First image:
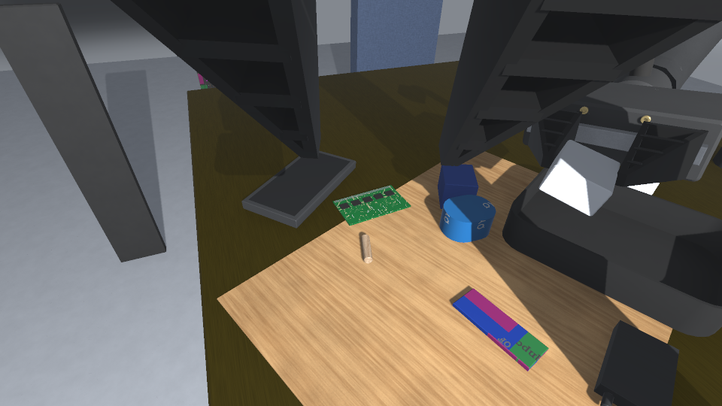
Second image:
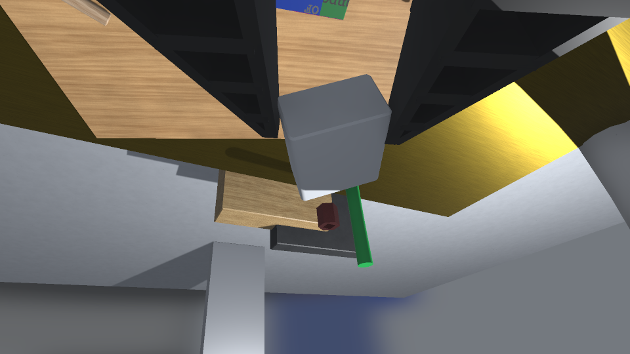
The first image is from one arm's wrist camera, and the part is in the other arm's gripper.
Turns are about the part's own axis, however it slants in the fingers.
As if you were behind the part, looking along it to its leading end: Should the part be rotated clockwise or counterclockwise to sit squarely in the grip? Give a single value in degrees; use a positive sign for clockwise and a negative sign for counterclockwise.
19

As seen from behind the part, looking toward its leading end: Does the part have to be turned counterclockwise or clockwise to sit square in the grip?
clockwise

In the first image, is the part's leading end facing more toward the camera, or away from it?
toward
